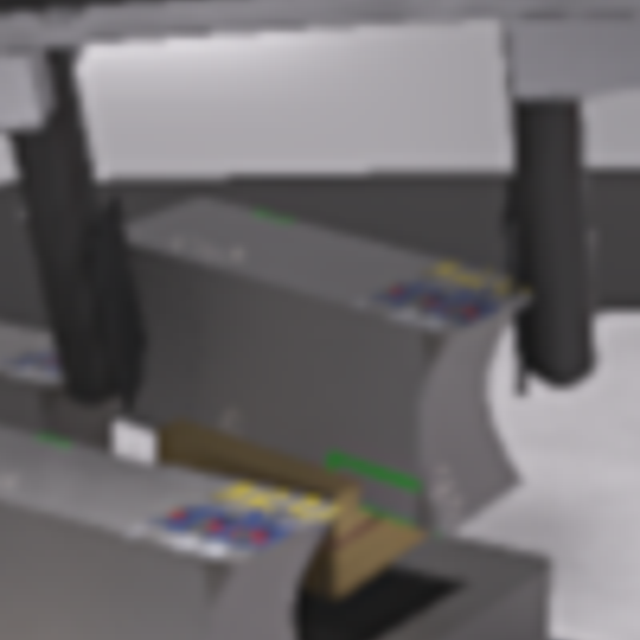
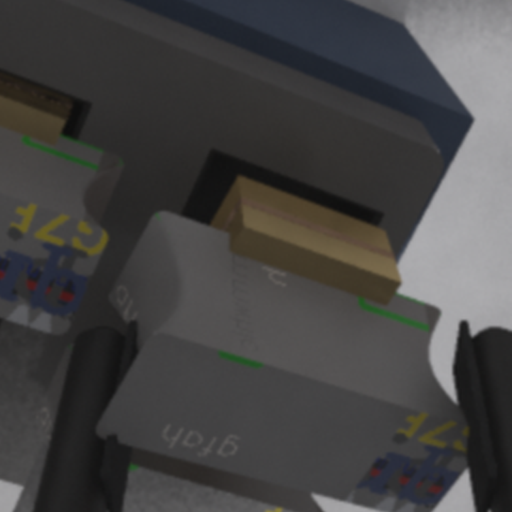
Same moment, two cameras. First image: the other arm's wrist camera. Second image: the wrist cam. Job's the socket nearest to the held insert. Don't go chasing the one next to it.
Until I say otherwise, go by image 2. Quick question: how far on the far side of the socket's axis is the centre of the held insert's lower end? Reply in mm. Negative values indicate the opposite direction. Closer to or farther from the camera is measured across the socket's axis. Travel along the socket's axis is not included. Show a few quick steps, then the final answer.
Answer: Image 2: leading end at x=274, y=261, socket at x=261, y=260
Image 1: leading end at x=310, y=527, socket at x=289, y=595
Let g be the gap along the axis, d the offset away from image 2's camera, and s the offset to the right in image 2
s ≈ 2.0 mm
In image 2 it looks 0.3 mm out along the axis: 0.51 g + 0.86 d - 0.01 s = 0.3
In image 1 it looks 7.7 mm out along the axis: 0.93 g - 0.38 d - 0.03 s = 7.7
Solving: g = 6.8 mm, d = -3.7 mm
Answer: -3.7

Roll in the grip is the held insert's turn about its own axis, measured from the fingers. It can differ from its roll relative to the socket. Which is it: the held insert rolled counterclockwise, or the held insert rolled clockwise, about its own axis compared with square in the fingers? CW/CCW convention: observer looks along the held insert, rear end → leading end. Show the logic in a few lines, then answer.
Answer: Across its leading end, its midline runs from x=204, y=236 to x=340, y=284
Square in the fingers, that would run from x=196, y=267 to x=350, y=254
So it's rolled about 28° clockwise
Answer: clockwise

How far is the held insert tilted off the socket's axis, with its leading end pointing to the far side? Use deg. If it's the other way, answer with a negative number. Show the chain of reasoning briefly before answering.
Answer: If it were straight, the held insert would be seen about 31° from end-on
It's seen about 39° from end-on
Its rear end leans 39 - 31 = 8° to the far side, so its leading end points to the near side
Answer: -8

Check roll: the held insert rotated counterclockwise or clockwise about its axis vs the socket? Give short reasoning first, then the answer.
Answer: Across its leading end, its midline runs from x=204, y=236 to x=340, y=284
Matched to the socket, that would run from x=202, y=239 to x=342, y=281
So it's rolled about 3° clockwise
Answer: clockwise
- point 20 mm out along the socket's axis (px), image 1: x=290, y=424
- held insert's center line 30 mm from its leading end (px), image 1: x=315, y=277
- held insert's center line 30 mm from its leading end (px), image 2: x=298, y=421
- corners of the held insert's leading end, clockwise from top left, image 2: x=239, y=175, x=377, y=227, x=305, y=337, x=171, y=294
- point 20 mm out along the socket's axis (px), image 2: x=268, y=336
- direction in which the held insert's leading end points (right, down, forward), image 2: [-0.12, -0.43, 0.90]
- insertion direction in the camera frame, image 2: [-0.09, -0.29, 0.95]
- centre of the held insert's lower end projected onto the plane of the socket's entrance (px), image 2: x=271, y=238
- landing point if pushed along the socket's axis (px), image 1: x=310, y=583
